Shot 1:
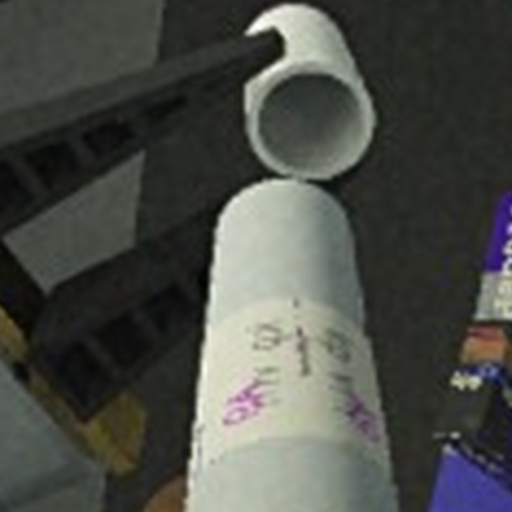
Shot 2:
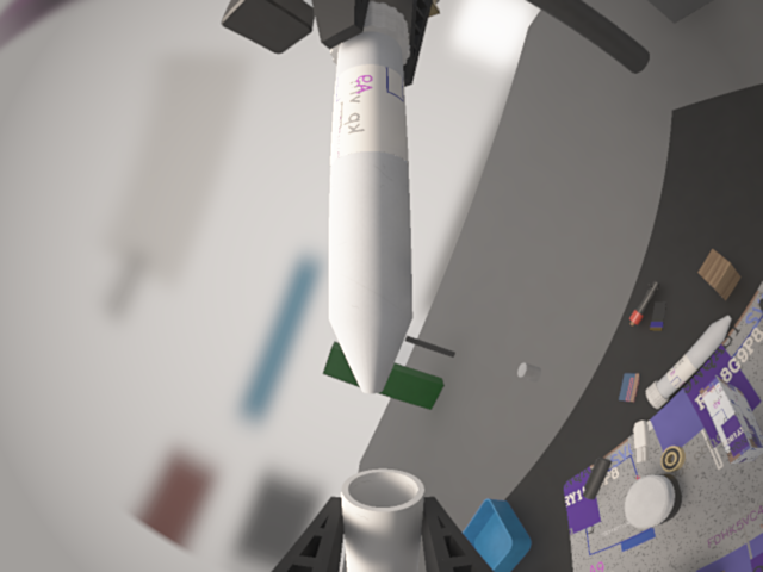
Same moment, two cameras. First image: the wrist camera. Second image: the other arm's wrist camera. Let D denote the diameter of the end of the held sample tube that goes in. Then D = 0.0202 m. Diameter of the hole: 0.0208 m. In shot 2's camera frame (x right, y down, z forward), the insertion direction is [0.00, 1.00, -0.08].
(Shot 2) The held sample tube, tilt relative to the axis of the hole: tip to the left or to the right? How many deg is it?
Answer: 0.7° right

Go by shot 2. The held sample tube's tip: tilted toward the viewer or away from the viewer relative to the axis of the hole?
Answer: away

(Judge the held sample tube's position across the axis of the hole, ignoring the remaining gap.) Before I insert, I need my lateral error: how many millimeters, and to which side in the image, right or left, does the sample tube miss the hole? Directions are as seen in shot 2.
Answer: 2.7 mm, left

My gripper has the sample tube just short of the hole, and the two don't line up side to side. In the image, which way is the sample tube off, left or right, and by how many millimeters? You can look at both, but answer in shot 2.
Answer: Left, 2.7 mm

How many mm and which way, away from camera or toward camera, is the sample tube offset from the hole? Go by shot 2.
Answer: 6.9 mm toward the camera.

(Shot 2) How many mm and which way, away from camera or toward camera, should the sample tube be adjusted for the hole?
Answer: 6.9 mm away from the camera.
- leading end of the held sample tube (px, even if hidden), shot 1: (282, 194)
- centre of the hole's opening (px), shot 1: (310, 122)
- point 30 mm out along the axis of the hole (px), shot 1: (324, 176)
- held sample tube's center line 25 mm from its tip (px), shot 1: (284, 259)
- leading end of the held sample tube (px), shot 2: (372, 390)
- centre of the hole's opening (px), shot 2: (382, 488)
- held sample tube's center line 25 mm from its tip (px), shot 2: (370, 290)
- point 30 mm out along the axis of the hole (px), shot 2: (382, 397)
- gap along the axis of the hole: 33.9 mm
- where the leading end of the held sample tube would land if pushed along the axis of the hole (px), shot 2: (373, 500)
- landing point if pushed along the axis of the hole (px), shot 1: (273, 131)
